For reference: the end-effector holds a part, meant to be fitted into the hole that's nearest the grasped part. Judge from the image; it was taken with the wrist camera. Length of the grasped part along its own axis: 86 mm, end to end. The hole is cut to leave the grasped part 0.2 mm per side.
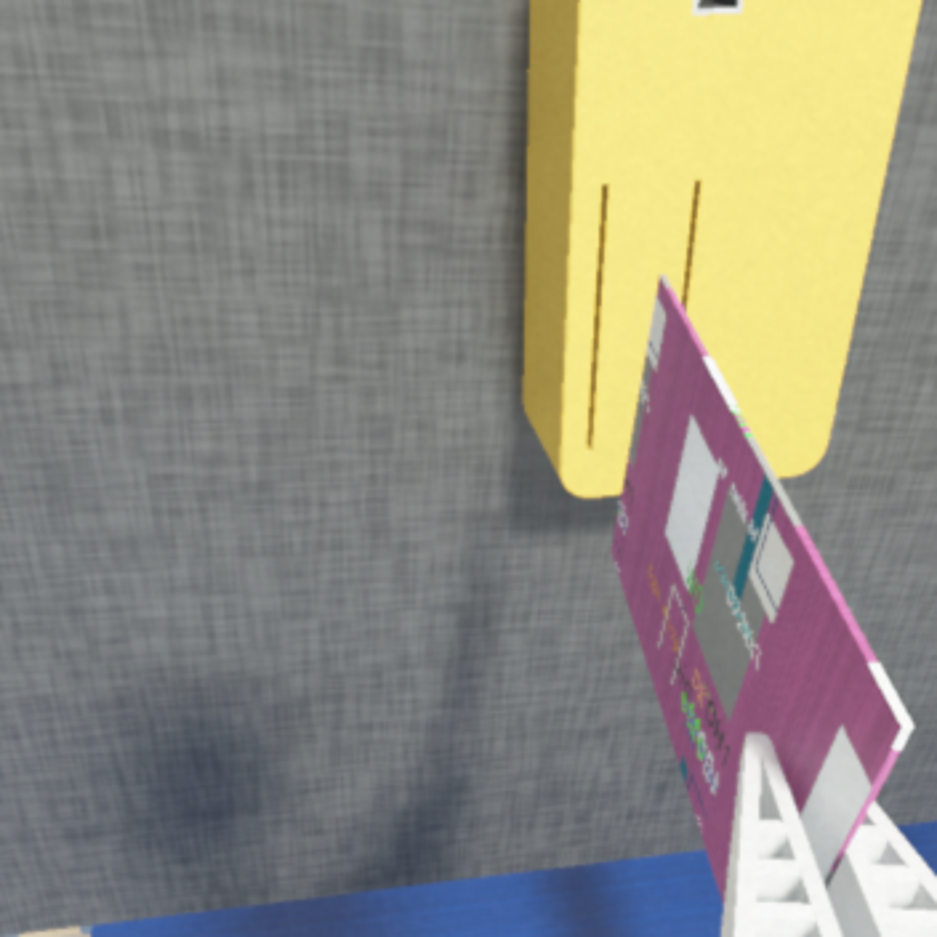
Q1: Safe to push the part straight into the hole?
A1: Not yet. Swing the part's rear end 4.4 deg right and 7.8 deg up in the image, pivoting on its tip. Shift the part 5.1 mm right and 1.6 mm up in the image. Then guide it straight in.
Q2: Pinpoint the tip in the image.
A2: (634, 427)
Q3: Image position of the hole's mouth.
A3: (596, 329)
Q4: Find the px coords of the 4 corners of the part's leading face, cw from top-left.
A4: (657, 282), (663, 282), (616, 544), (611, 544)
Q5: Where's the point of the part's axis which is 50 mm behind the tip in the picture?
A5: (721, 644)
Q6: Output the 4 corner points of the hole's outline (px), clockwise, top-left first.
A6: (601, 191), (608, 191), (592, 447), (586, 447)
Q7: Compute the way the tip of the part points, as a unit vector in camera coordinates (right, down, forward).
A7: [-0.13, -0.67, 0.73]
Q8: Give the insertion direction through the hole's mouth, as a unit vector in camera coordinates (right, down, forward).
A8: [-0.21, -0.56, 0.80]
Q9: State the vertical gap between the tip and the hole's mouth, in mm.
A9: 39.7 mm
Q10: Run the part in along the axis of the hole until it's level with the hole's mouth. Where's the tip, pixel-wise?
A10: (571, 339)
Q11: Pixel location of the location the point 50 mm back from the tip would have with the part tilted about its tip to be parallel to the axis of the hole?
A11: (758, 601)
